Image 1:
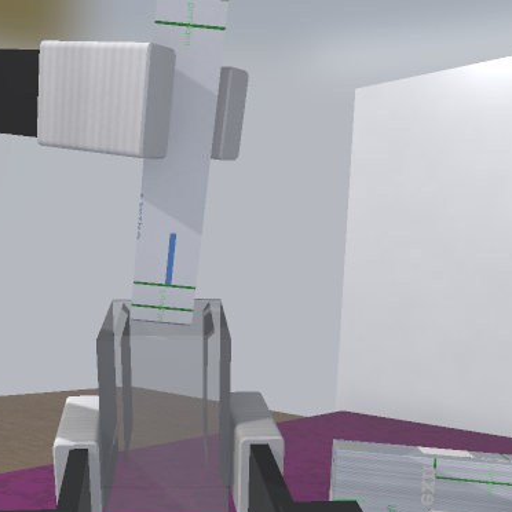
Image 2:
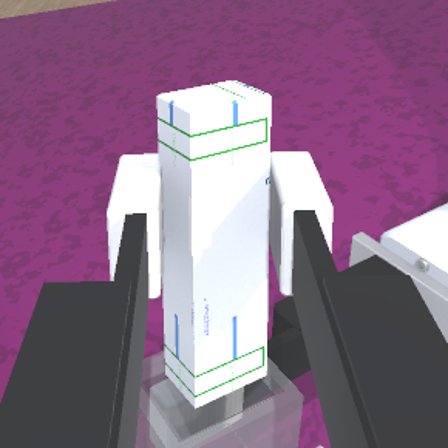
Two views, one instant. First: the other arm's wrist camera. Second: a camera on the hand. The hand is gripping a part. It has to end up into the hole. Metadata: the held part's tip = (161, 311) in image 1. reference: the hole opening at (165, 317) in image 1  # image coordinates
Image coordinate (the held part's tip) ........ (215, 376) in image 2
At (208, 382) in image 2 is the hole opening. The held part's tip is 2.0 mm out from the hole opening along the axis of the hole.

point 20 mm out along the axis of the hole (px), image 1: (163, 237)
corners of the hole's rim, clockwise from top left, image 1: (129, 303), (203, 303), (207, 333), (120, 333)
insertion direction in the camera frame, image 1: [0.02, 0.96, 0.30]
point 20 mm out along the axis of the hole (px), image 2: (211, 318)
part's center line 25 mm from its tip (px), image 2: (215, 288)
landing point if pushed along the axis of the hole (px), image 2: (215, 382)
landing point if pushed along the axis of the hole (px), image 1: (161, 319)

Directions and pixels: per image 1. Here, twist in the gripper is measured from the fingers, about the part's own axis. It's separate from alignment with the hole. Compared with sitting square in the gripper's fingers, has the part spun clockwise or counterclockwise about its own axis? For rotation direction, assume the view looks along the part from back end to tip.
counterclockwise

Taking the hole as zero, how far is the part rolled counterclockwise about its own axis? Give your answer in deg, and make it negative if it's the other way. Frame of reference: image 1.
1

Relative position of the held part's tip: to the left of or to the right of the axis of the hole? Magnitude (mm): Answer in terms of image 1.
0.9 mm left

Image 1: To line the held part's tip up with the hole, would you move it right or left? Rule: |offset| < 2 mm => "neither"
neither

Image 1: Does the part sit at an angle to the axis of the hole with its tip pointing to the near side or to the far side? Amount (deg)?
1 degree to the far side

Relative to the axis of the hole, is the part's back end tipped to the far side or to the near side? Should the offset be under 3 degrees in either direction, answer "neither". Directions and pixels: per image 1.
neither

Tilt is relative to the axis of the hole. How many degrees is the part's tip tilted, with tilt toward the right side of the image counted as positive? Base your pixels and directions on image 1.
-6°

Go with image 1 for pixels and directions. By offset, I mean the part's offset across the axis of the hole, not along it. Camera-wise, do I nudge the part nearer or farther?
farther

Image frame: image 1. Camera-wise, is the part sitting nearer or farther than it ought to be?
nearer
